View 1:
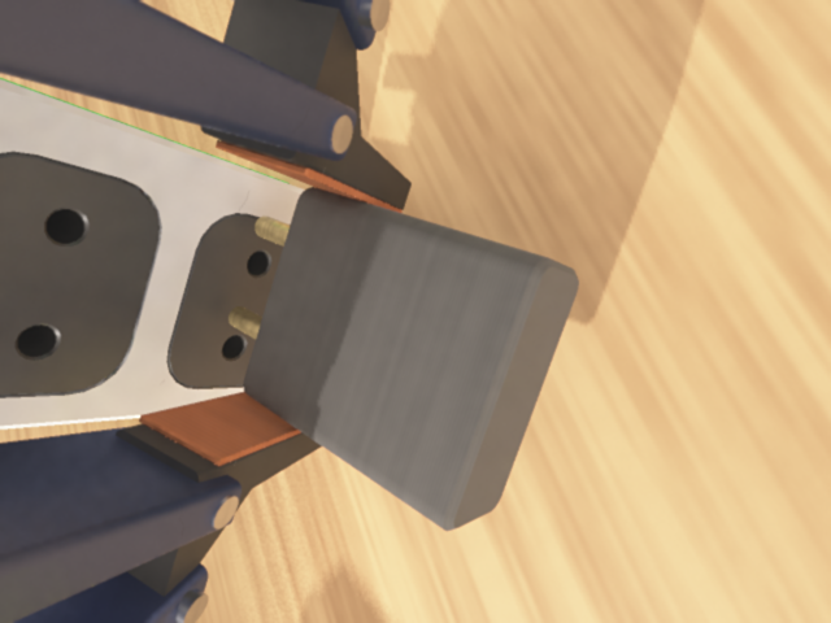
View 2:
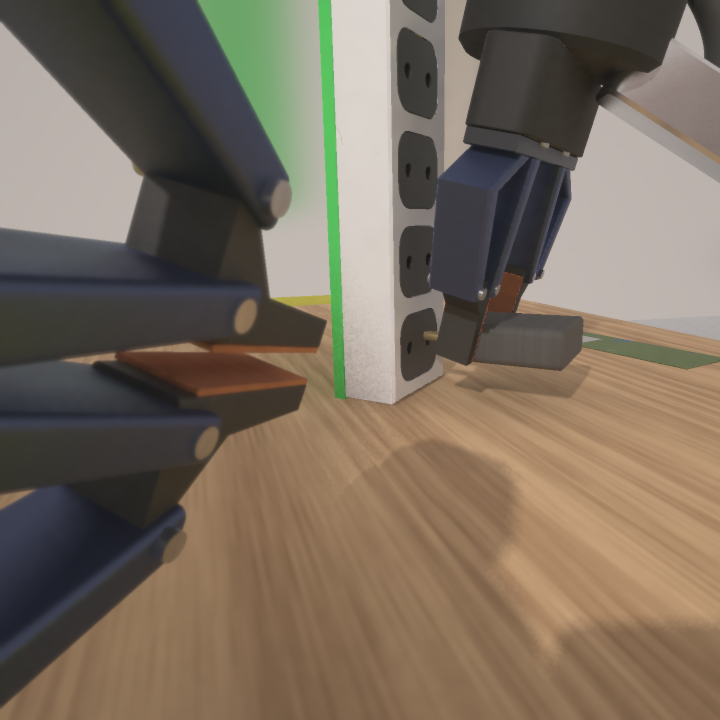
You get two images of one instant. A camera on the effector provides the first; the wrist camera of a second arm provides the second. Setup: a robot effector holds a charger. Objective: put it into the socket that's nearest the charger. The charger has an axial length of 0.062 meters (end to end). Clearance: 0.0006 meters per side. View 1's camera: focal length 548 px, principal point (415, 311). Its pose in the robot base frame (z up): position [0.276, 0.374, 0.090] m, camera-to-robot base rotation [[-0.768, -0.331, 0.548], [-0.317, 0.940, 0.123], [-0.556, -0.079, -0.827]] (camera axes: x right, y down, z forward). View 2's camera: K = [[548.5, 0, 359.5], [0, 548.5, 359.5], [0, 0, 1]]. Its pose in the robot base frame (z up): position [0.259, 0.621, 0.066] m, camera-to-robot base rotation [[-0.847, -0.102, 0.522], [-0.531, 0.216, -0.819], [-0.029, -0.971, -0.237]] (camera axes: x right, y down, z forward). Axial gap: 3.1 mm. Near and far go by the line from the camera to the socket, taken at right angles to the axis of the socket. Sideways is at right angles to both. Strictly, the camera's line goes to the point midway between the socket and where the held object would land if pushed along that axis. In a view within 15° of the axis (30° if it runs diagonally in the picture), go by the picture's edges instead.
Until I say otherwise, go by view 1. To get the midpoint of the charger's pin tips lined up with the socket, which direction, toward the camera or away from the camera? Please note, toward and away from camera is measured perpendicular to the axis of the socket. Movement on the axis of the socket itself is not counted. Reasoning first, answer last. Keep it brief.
View 1: leading end at (249, 271), socket at (246, 306)
View 2: leading end at (433, 331), socket at (419, 343)
Let g be the gap along the axis, d the offset away from view 1's camera, and s the offset downward in view 1
s ≈ -6.7 mm
In view 1 it looks -3.0 mm out along the axis: 0.66 g + 0.75 d + 0.03 s = -3.0
In view 2 it looks 5.7 mm out along the axis: 0.9 g - 0.02 d - 0.43 s = 5.7
Solving: g = 3.0 mm, d = -6.4 mm
Final answer: away
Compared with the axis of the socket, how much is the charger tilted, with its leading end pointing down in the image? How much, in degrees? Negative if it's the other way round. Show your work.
Leading end at (249, 271)
50 mm back along its center line: (447, 365)
If it were straight, that would be at (447, 366)
The difference has a component of 0.8 px up in the image
At about 6.6 px/mm, that's 0.8 / 6.6 = 0.1 mm
Its tail end leans asin(0.1 / 50) = 0° that way
Final answer: 0
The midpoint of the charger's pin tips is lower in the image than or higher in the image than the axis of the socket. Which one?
higher
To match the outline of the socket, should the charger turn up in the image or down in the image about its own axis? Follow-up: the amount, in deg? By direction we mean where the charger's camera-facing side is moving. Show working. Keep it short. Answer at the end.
Across its leading end, its midline runs from (233, 325) to (265, 215)
Matched to the socket, that would run from (233, 325) to (265, 215)
So it's rolled about 0°
Final answer: 0°
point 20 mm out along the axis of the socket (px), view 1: (308, 339)
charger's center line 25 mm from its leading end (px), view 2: (485, 335)
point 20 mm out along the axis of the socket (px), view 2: (460, 347)
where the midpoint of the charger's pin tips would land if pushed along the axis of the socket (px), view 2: (427, 331)
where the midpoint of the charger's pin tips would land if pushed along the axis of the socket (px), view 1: (240, 266)
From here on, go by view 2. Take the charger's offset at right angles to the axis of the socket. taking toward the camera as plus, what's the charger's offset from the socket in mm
-7.0 mm
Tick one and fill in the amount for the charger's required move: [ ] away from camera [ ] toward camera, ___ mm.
Toward camera, 7.0 mm
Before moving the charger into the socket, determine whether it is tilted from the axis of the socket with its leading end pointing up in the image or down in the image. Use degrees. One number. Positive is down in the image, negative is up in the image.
0
